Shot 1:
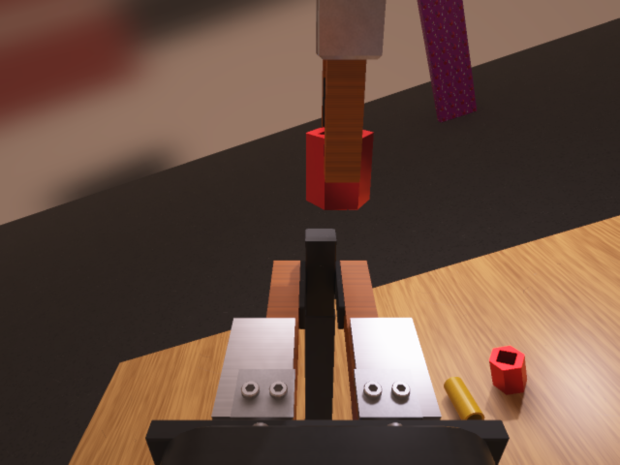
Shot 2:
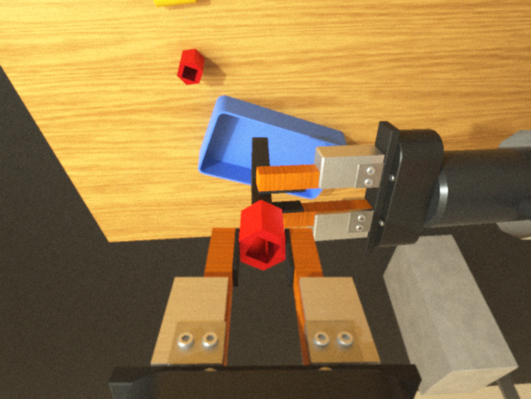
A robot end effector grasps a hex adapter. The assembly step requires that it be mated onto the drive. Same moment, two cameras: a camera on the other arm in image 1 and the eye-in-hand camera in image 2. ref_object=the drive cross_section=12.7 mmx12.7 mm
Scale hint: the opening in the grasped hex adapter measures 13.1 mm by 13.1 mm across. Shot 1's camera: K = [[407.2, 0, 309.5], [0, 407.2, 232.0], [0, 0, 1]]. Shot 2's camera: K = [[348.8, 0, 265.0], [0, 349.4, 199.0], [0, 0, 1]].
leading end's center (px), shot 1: x=337, y=200
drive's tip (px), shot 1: x=320, y=234
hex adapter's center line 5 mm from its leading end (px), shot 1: x=338, y=188
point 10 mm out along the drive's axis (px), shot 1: x=320, y=212
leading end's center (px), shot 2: x=261, y=219
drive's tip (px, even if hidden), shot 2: x=261, y=214
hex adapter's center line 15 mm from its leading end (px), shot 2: x=262, y=235
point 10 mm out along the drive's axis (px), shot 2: x=261, y=224
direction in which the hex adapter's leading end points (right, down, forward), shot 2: [-0.02, -0.51, 0.86]
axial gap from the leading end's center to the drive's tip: 15.2 mm
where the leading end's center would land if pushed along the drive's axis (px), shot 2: x=261, y=205
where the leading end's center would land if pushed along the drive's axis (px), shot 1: x=336, y=234
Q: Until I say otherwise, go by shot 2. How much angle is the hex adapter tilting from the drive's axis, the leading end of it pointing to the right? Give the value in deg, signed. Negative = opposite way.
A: 0
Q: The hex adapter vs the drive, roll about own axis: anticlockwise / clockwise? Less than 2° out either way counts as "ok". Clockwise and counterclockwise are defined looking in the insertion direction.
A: clockwise
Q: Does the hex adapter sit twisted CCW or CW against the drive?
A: It sits twisted 27° CW.
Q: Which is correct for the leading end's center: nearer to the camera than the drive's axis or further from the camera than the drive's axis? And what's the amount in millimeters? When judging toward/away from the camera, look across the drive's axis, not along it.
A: 6.9 mm nearer
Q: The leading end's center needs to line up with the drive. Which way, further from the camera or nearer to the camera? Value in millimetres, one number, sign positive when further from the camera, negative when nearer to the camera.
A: 6.9
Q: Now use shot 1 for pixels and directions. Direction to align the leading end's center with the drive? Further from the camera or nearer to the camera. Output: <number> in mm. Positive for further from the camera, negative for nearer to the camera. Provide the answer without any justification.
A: -0.6
